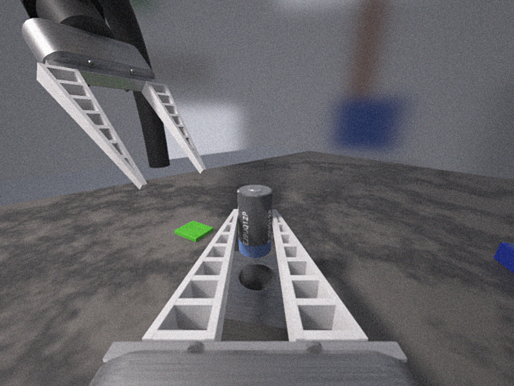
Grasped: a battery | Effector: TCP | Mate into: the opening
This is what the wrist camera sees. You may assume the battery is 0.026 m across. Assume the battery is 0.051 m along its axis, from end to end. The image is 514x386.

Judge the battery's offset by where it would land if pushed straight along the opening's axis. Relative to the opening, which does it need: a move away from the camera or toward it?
toward
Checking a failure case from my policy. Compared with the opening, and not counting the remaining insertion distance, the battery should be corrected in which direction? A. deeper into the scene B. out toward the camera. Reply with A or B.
B
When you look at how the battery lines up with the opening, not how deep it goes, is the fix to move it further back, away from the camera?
No
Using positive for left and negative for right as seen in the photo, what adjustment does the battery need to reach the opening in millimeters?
-1.8 mm
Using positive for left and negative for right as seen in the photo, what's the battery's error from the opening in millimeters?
+1.8 mm
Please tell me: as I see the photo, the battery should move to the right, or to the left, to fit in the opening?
To the right
